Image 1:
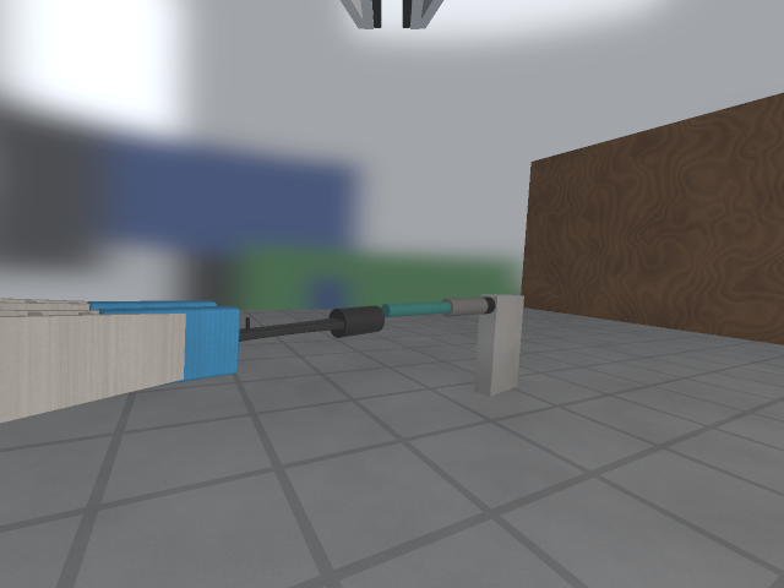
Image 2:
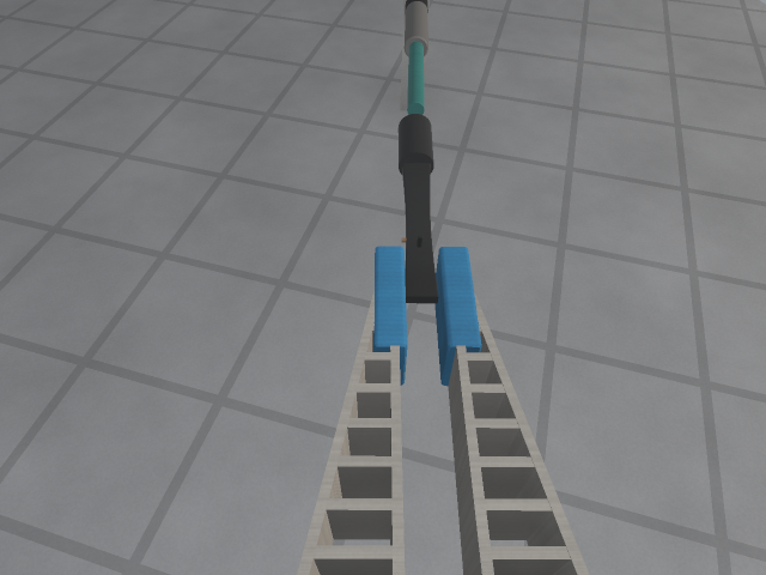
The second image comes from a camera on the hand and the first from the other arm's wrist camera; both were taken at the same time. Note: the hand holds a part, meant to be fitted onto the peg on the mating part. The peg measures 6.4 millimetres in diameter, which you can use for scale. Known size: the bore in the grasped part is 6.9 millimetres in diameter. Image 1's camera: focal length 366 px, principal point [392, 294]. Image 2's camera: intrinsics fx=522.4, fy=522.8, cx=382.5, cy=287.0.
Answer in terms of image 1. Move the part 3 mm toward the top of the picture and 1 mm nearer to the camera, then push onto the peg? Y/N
Yes. It's already straight, so go ahead.
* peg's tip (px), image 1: [385, 310]
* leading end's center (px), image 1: [375, 318]
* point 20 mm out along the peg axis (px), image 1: [351, 312]
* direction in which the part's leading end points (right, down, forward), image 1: [0.70, -0.04, 0.71]
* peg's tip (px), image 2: [415, 110]
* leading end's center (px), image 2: [414, 127]
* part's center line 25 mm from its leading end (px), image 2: [416, 172]
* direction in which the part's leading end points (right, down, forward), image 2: [0.01, -0.80, 0.60]
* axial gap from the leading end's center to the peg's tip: 6 mm
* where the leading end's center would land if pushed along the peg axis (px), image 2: [414, 118]
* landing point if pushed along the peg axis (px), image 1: [384, 318]
